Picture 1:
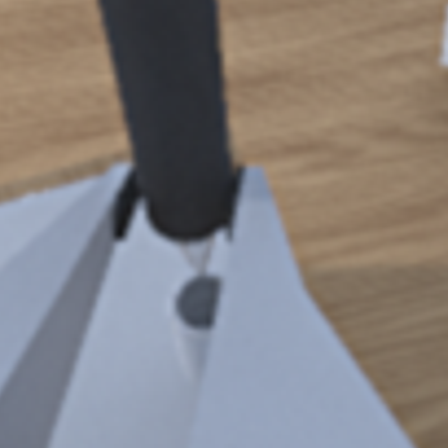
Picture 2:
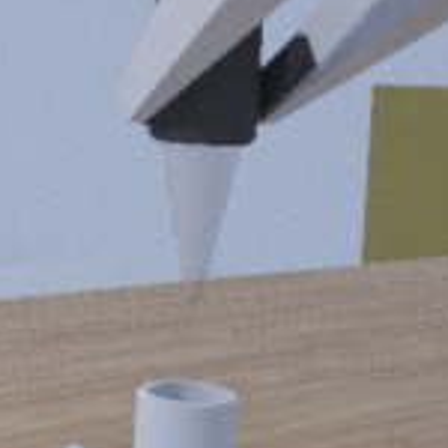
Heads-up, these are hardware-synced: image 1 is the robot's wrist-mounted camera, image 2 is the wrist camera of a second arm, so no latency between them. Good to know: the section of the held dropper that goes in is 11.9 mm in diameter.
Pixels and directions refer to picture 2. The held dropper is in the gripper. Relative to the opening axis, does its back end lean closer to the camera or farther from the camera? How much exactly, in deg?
0 degrees

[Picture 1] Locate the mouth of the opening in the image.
(205, 301)

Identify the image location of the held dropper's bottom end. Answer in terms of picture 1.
(200, 268)

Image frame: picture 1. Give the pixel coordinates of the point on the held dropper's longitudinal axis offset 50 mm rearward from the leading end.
(177, 119)

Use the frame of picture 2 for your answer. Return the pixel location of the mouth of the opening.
(187, 392)

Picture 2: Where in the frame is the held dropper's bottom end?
(193, 298)

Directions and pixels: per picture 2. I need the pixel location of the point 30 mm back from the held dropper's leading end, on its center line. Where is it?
(203, 100)

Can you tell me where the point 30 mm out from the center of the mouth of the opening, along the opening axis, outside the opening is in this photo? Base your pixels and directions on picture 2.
(198, 197)

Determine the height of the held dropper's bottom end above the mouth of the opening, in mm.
14.6 mm

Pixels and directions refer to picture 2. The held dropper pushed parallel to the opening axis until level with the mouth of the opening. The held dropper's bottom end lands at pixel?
(187, 392)

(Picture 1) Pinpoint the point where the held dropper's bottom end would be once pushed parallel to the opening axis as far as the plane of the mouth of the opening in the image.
(205, 301)
